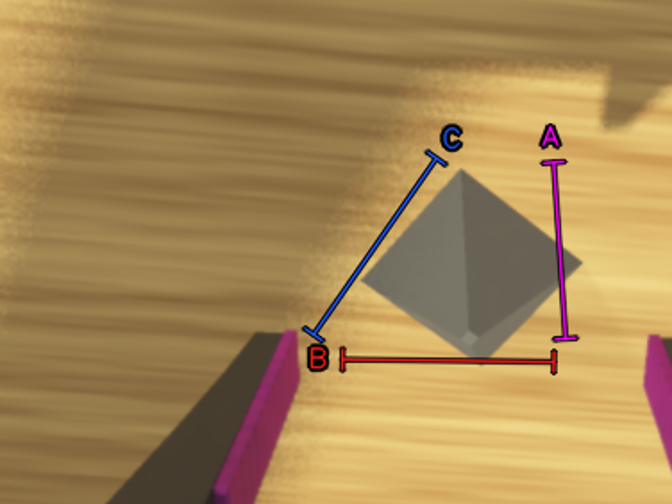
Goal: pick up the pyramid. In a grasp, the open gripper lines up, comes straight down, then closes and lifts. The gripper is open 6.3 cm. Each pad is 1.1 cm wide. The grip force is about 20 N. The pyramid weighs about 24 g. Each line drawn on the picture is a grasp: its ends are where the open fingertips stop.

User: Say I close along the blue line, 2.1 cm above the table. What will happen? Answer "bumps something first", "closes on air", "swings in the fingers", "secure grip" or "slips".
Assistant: closes on air
